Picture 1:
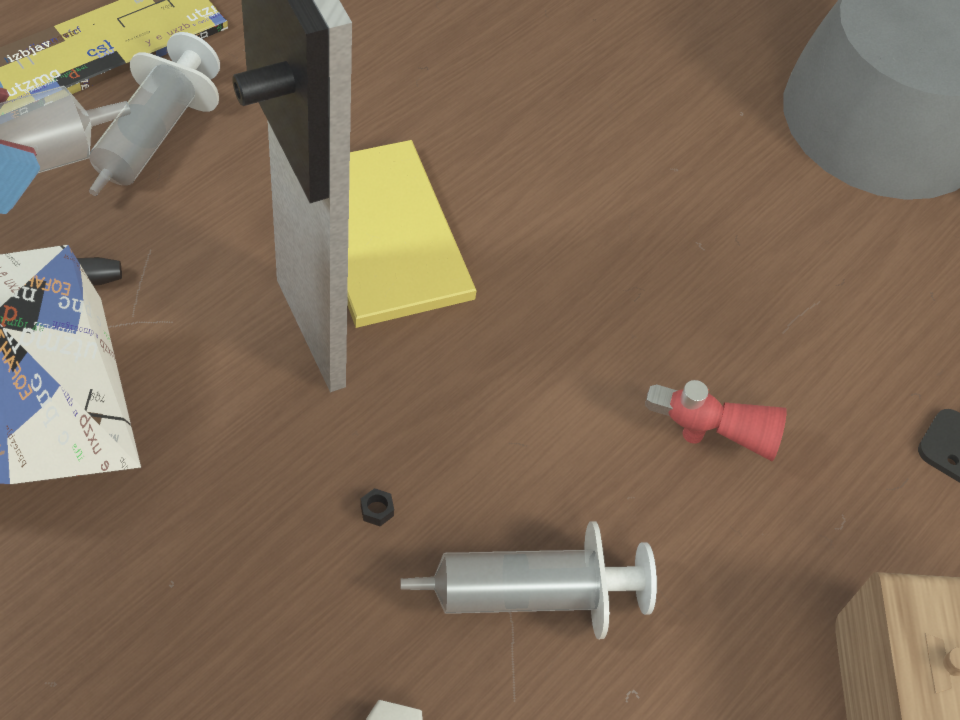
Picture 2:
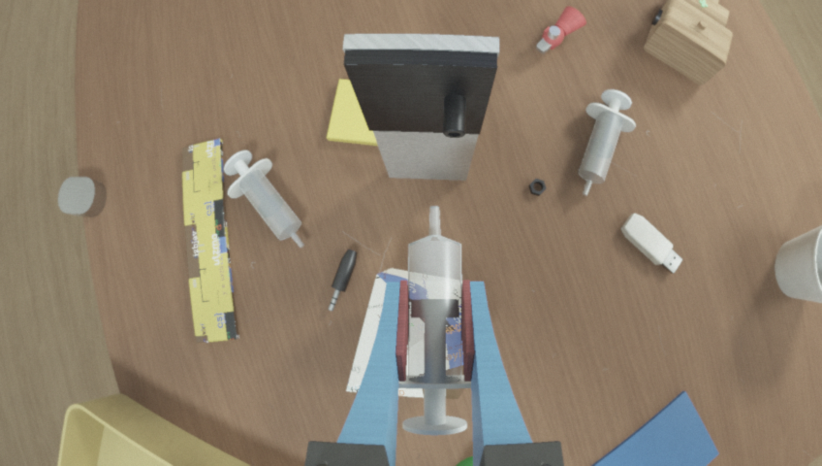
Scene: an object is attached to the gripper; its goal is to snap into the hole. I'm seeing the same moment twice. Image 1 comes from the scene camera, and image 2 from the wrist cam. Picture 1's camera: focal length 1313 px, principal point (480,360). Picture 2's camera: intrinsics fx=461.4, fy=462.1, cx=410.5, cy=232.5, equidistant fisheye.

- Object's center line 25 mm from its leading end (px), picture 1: (25,136)
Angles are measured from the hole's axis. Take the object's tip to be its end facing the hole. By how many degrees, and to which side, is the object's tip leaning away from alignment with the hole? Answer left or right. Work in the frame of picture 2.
3 degrees, left
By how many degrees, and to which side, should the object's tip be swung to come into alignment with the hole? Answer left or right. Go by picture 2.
3 degrees, right
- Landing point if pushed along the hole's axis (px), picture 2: (437,136)
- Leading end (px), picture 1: (128,107)
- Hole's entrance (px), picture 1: (237,90)
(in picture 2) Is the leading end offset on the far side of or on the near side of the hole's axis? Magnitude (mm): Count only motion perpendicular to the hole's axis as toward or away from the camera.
Far side, 2 mm
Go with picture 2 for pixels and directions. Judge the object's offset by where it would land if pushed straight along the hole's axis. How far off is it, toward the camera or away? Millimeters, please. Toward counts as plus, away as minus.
-2 mm
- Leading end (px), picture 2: (434,207)
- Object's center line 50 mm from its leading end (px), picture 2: (435,355)
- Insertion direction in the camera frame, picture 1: [0.90, -0.31, 0.31]
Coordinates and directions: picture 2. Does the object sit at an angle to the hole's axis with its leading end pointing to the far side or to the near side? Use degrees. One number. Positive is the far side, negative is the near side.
1
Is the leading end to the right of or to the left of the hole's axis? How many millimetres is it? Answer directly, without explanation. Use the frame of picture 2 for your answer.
Left, 6 mm
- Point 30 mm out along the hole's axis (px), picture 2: (451,219)
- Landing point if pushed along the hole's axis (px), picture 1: (229,81)
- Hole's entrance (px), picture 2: (454,134)
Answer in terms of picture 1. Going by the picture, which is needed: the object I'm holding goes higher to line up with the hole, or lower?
lower
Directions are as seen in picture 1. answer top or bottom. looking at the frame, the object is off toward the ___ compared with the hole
top
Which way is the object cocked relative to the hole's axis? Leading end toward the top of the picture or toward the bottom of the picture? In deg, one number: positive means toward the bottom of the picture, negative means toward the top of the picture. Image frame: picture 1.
-1
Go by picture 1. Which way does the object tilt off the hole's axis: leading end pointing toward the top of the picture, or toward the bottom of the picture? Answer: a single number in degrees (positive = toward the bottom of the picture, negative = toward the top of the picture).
-1
